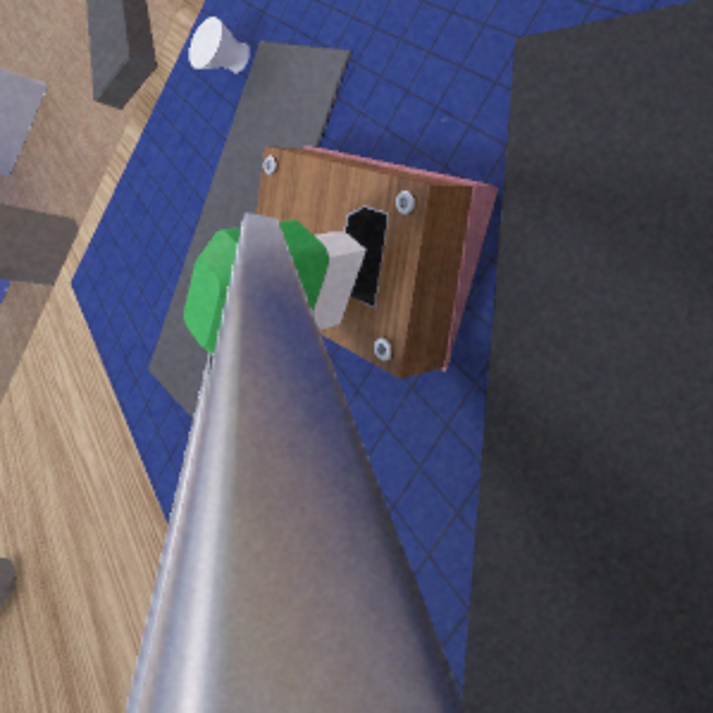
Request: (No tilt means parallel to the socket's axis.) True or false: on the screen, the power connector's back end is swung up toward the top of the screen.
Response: False
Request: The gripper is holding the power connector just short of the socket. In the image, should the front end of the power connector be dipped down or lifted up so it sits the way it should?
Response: down
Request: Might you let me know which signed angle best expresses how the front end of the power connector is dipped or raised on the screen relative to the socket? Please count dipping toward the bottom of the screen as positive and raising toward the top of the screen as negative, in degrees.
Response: -6°
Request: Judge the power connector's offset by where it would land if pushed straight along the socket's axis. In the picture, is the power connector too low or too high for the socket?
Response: It's too low in the picture.
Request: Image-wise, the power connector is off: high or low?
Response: Low
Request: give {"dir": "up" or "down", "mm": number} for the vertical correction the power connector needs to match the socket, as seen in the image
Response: {"dir": "up", "mm": 4.6}
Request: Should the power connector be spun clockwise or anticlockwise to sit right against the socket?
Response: anticlockwise
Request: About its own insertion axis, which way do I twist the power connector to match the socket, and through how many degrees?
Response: Counterclockwise, through 18 degrees.
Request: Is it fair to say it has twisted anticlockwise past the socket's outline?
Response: No
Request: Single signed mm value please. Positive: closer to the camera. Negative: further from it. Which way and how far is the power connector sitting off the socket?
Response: -6.3
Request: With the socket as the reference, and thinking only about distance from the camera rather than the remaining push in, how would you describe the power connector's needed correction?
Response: Closer to the camera
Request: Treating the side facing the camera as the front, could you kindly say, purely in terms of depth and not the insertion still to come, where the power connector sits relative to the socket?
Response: Behind it
